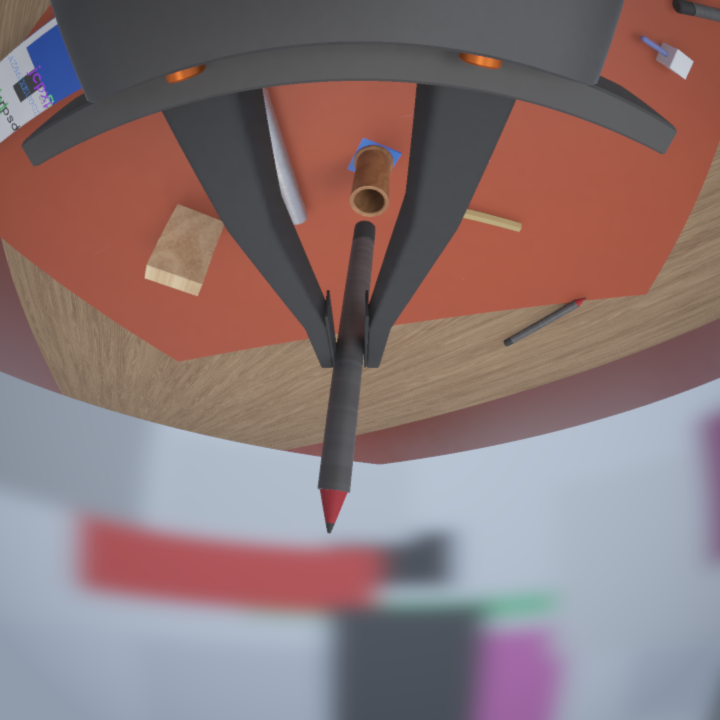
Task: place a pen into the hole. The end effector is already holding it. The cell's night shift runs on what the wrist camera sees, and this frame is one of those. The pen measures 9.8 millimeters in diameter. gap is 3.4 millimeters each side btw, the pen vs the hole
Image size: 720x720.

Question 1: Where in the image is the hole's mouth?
x=369, y=201
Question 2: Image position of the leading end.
x=365, y=227
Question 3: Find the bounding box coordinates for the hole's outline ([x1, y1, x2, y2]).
[353, 189, 384, 213]
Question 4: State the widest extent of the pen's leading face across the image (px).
17 px
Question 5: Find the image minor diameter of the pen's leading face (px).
13 px
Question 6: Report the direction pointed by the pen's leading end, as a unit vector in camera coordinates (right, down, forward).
[0.09, -0.89, 0.45]
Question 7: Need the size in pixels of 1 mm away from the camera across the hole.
1.5
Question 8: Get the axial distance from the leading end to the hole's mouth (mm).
30.6 mm
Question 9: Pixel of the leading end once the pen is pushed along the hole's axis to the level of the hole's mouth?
x=369, y=191
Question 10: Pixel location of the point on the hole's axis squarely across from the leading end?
x=365, y=238
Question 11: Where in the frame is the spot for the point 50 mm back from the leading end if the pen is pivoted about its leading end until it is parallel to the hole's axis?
x=355, y=315
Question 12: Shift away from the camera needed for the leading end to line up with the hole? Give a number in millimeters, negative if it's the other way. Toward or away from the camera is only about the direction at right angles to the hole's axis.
7.0
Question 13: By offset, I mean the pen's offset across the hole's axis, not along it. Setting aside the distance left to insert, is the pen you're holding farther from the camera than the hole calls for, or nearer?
Nearer
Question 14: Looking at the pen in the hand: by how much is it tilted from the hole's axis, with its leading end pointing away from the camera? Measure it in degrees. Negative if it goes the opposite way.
0
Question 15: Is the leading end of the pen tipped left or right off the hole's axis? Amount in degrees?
Right, 1°
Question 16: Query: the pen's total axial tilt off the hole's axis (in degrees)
1°
